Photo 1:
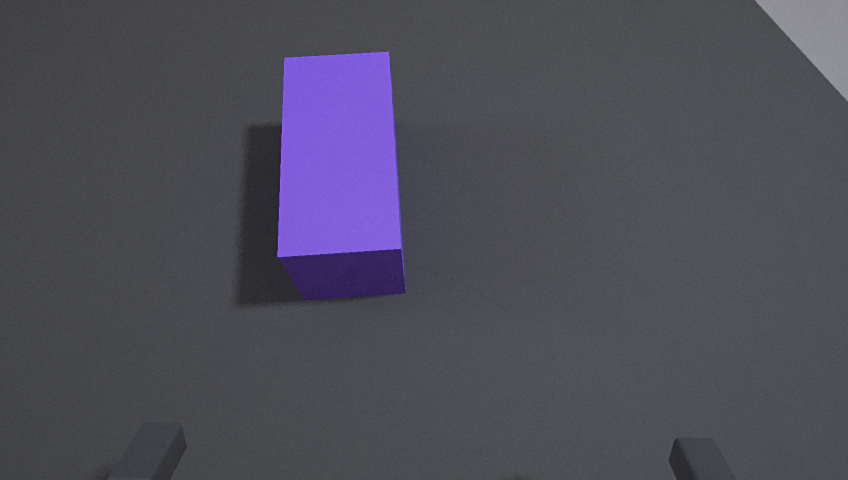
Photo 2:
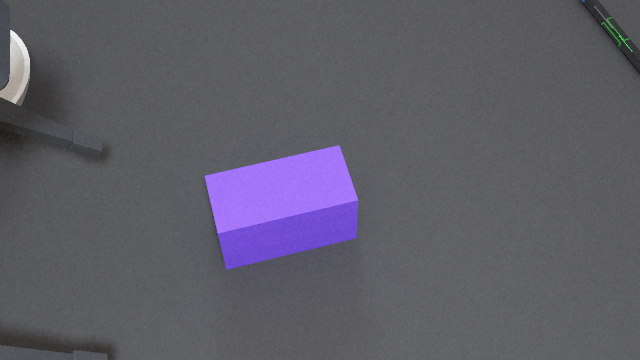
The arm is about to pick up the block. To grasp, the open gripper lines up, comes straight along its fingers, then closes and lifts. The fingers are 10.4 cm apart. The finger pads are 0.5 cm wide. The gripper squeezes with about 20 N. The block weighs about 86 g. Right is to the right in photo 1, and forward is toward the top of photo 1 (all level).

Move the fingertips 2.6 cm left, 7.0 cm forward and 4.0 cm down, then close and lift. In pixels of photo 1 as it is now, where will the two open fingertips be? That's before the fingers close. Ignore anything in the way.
(189, 222) and (504, 229)

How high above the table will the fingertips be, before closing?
1.7 cm

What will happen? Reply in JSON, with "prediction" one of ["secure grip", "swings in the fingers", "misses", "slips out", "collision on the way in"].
{"prediction": "secure grip"}

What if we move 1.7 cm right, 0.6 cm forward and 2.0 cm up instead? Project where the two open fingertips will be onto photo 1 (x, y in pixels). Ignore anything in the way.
(239, 391) and (801, 407)

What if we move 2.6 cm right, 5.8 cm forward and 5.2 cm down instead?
(348, 269) and (655, 277)
